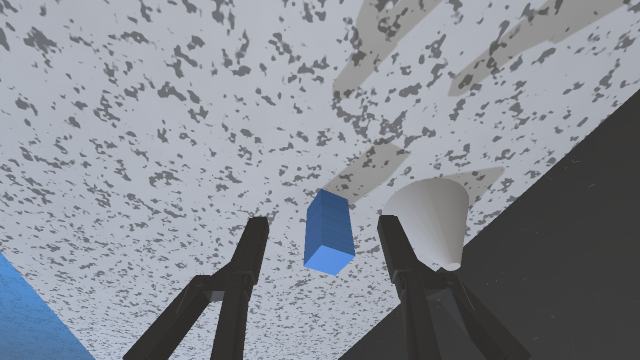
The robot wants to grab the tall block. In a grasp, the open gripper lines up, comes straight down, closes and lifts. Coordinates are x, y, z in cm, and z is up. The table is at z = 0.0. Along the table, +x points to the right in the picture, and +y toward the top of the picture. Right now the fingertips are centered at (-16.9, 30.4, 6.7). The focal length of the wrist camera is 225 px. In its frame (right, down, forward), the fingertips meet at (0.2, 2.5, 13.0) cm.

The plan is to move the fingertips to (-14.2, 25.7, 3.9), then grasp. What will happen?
A finger hits the tall block on the way in.
